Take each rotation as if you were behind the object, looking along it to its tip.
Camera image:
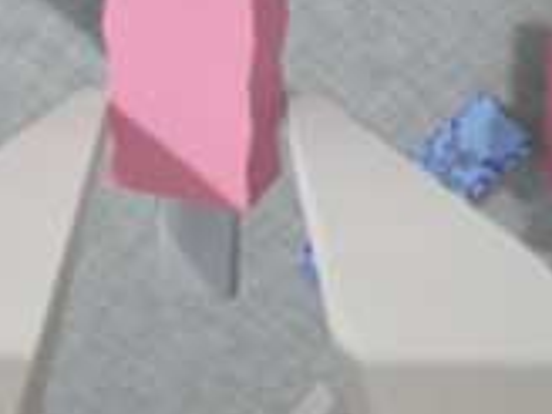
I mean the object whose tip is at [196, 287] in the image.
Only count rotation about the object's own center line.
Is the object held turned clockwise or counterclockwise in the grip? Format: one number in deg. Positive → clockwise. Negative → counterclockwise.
23
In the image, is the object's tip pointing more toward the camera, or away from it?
away
